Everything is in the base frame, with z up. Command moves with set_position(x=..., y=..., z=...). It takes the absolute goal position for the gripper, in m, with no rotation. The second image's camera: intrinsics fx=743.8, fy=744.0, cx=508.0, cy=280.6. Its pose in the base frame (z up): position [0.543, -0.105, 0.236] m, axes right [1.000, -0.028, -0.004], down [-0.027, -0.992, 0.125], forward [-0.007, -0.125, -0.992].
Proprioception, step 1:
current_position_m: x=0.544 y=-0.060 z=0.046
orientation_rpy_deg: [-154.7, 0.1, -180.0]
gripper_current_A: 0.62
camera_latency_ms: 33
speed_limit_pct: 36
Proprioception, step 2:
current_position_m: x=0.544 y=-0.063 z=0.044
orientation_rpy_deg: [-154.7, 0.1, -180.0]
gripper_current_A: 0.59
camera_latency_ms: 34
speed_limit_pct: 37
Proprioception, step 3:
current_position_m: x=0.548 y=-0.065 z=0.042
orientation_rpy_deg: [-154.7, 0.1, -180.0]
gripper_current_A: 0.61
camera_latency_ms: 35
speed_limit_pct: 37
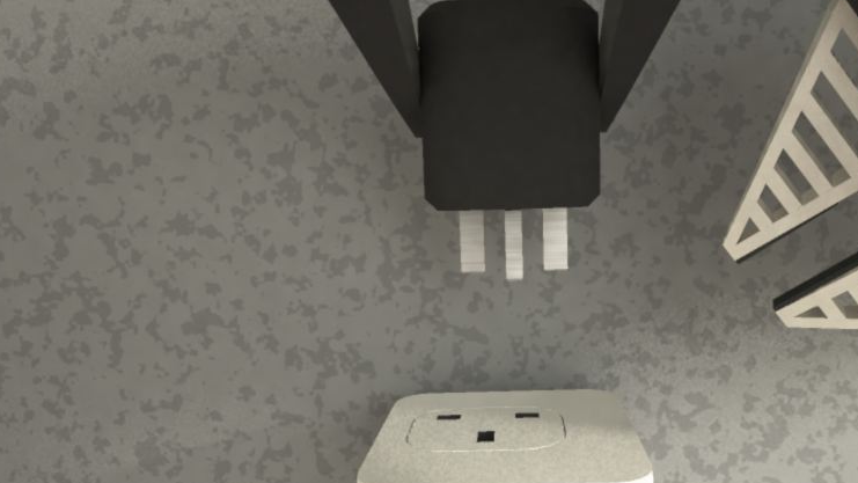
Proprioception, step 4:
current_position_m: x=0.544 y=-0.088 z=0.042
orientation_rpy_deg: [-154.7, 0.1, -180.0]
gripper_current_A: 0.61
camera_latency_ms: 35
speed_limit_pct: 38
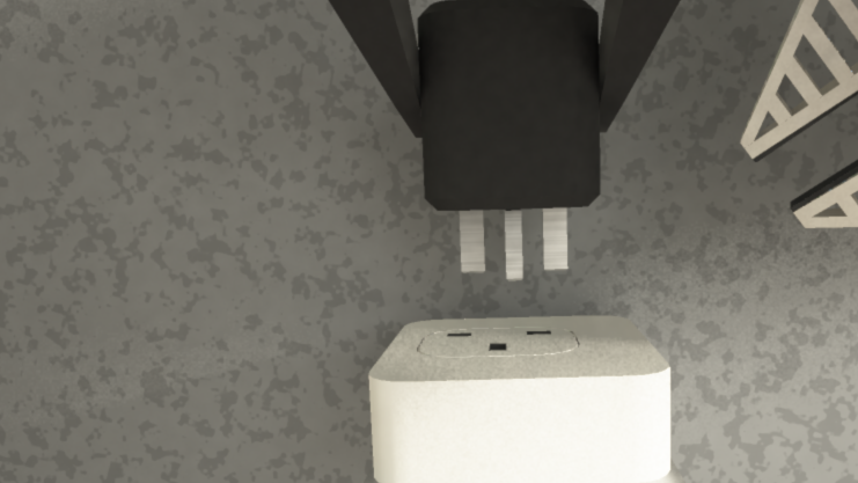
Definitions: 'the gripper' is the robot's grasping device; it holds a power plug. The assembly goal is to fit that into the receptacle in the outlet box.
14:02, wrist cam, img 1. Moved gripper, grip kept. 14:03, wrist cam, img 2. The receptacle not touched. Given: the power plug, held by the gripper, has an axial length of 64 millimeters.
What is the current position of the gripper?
x=0.544 y=-0.088 z=0.042
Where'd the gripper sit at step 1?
x=0.544 y=-0.060 z=0.046
